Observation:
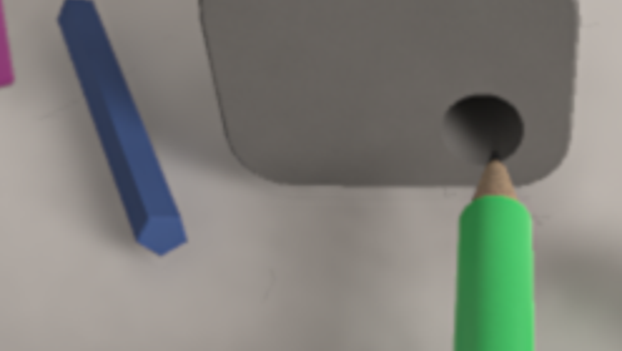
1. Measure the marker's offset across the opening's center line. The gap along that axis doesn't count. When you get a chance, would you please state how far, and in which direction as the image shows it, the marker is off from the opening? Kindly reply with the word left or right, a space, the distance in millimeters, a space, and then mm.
right 2 mm

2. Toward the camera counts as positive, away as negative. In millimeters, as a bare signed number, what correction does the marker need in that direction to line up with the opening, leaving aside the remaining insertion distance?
-2

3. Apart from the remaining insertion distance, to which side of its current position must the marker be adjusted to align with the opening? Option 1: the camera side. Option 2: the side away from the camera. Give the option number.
2
